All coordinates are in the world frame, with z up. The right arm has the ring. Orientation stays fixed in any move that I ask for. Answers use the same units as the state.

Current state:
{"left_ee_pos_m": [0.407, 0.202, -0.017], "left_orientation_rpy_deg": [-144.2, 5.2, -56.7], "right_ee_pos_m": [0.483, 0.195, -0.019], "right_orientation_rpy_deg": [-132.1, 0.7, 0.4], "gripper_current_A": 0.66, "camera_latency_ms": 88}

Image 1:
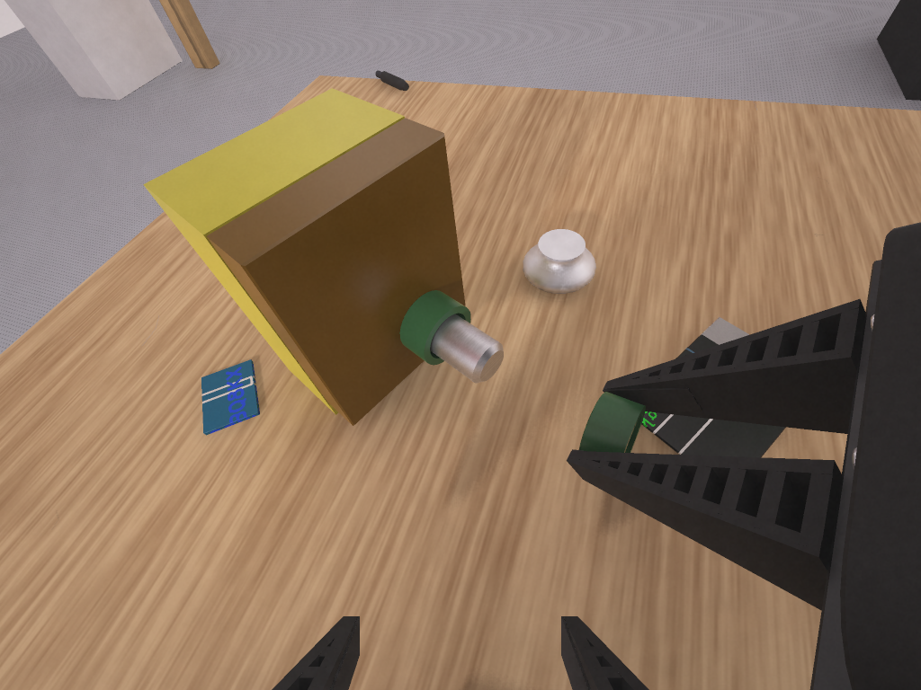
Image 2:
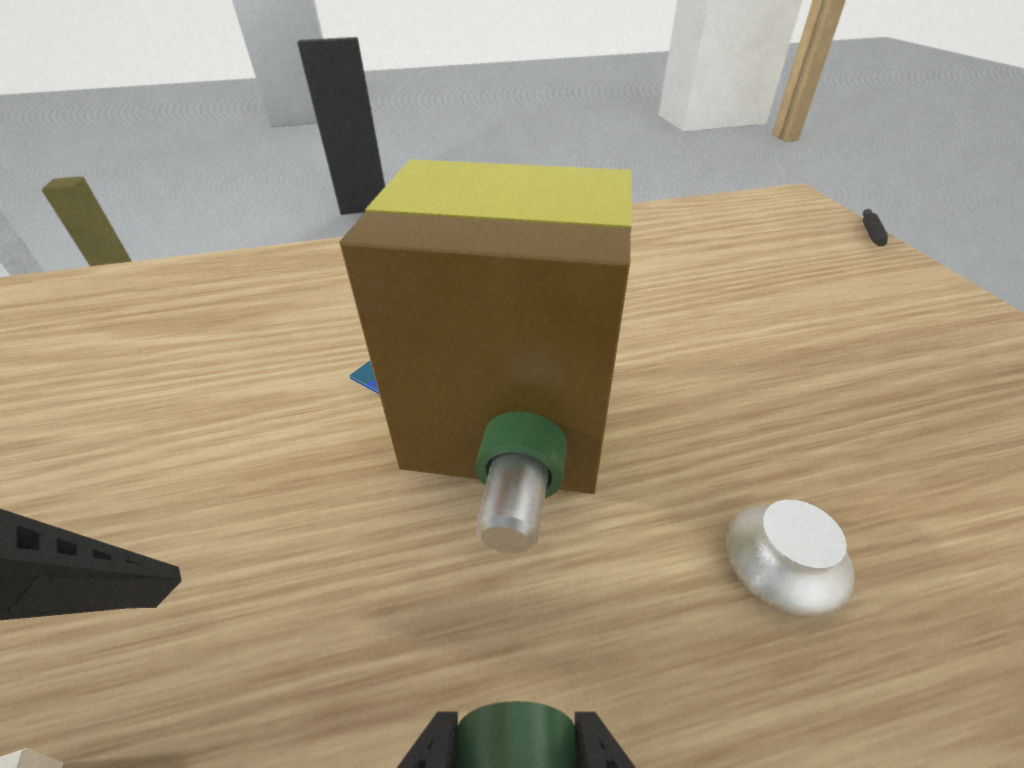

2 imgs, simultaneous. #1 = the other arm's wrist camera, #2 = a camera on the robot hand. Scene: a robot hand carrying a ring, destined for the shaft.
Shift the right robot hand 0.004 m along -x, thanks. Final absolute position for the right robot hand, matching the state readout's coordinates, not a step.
[0.479, 0.195, -0.019]

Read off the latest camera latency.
88 ms
